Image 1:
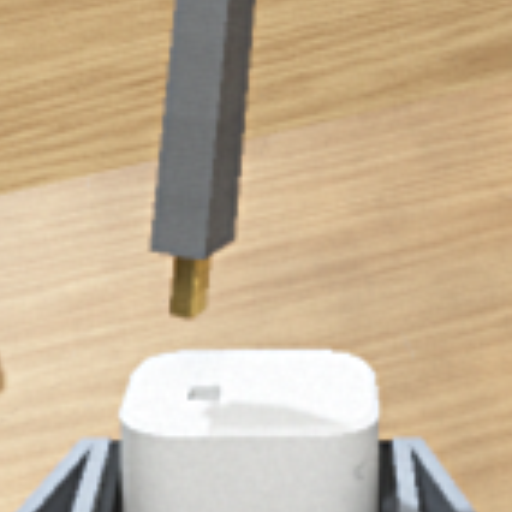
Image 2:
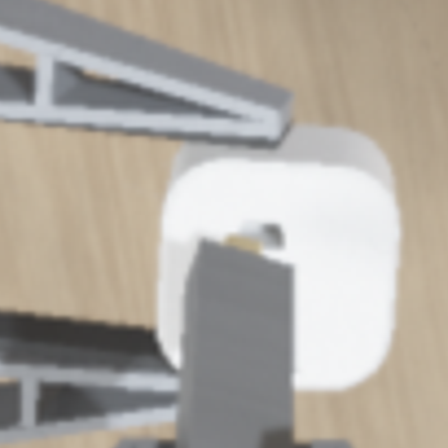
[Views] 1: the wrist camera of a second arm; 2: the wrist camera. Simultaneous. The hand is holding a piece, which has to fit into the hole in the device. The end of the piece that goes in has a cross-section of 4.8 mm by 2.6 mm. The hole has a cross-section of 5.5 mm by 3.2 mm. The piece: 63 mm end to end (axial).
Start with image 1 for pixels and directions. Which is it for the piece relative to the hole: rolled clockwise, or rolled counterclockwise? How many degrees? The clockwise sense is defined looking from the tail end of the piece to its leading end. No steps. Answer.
Clockwise, 14°

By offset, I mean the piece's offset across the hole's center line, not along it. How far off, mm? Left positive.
1.7 mm

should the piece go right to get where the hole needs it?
yes

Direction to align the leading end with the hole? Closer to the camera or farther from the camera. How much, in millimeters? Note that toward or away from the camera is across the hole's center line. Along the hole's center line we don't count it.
Farther, 1.9 mm

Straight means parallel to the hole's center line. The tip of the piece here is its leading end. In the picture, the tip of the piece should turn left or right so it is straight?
right

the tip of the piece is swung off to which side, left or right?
left
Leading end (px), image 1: [186, 312]
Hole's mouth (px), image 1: [204, 392]
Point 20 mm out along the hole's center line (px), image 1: [203, 190]
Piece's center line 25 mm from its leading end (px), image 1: [211, 53]
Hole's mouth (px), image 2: [261, 236]
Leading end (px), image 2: [241, 246]
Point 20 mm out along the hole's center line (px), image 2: [257, 302]
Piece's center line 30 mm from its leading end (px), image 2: [236, 389]
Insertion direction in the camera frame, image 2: [-0.01, -0.15, 0.99]
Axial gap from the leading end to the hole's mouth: 8.5 mm
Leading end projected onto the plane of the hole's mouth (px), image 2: [243, 220]
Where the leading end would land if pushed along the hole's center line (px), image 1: [187, 399]
